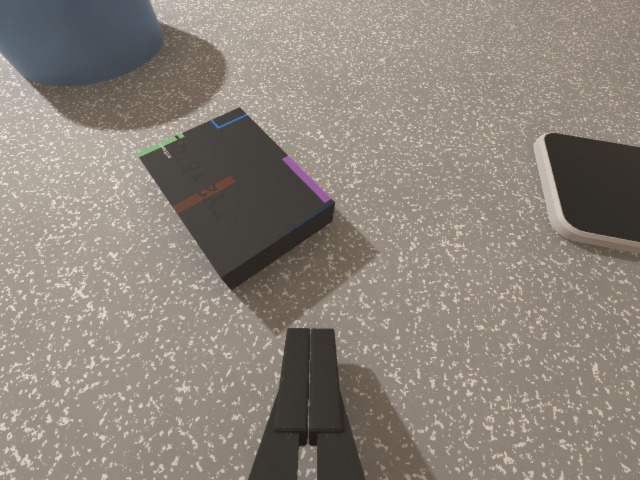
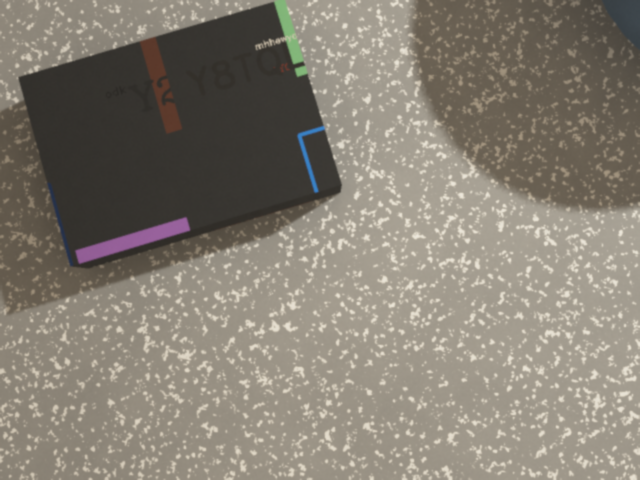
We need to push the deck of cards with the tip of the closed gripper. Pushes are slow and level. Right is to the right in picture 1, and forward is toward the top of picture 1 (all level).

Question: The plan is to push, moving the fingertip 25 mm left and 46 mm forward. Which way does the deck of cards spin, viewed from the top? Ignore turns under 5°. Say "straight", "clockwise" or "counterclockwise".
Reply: straight
